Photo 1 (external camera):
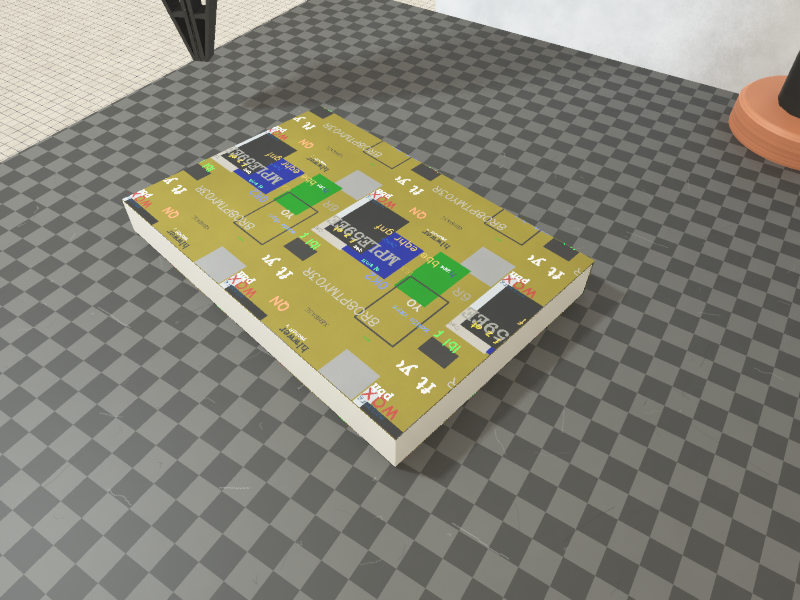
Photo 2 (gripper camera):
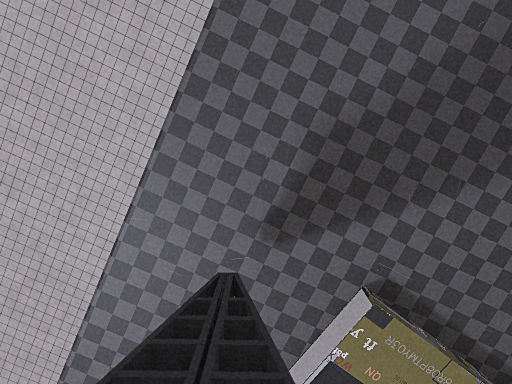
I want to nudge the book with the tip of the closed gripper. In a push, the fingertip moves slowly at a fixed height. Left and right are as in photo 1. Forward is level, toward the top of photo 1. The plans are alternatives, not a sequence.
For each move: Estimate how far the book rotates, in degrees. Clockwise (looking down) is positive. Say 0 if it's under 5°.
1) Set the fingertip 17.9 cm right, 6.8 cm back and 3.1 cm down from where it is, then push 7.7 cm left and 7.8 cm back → 0
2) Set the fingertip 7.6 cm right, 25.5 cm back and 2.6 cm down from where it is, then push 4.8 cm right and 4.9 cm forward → -19
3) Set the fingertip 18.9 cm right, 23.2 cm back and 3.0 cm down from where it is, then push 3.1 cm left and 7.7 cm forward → -18
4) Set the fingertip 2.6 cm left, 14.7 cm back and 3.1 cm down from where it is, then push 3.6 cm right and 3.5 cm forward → 14
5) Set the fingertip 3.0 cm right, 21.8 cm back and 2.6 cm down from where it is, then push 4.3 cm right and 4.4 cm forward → 0
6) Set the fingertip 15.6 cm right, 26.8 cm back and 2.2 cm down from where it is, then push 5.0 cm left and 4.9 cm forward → 12
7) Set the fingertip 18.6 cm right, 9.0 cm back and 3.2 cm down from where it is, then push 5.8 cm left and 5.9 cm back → 13
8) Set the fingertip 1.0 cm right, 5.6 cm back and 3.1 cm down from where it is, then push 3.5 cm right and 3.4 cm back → 0
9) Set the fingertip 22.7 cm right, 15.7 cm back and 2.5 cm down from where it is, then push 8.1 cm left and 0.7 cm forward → 15
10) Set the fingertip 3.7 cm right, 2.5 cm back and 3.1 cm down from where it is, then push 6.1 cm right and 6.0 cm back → 14
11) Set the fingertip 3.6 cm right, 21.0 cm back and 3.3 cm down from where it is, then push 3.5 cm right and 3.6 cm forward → 0
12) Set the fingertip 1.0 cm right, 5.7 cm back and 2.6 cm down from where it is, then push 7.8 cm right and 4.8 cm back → 12
